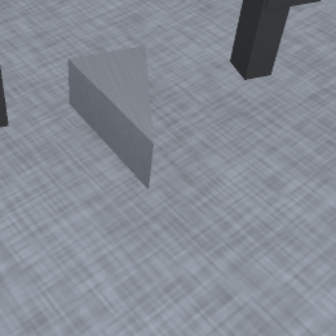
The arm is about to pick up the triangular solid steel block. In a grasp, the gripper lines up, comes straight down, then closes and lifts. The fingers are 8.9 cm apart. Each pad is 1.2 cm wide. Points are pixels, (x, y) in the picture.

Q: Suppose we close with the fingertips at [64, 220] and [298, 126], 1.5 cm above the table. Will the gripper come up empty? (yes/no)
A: yes
